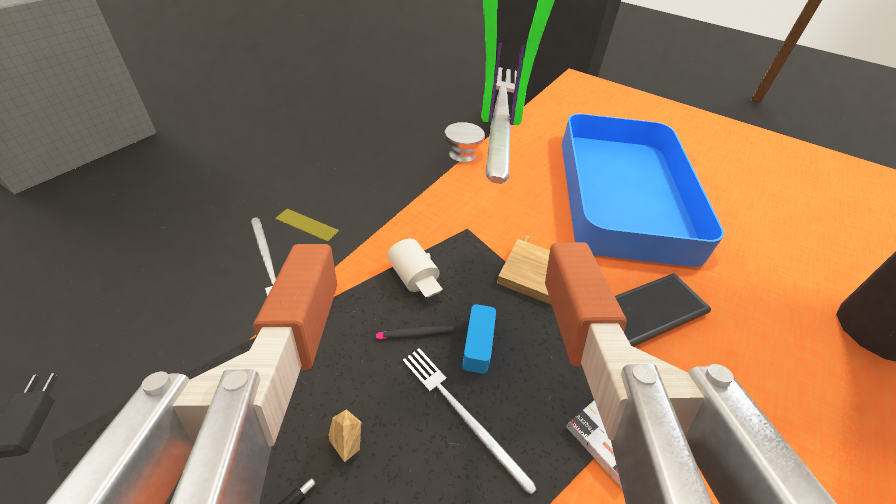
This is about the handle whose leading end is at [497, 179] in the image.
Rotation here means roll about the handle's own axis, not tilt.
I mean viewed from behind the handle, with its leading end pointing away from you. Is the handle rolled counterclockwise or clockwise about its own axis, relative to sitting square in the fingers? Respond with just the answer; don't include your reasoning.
counterclockwise
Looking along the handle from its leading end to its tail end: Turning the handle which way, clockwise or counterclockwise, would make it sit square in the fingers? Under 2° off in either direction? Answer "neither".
counterclockwise
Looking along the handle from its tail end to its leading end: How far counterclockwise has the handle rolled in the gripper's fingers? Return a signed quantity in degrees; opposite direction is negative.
5
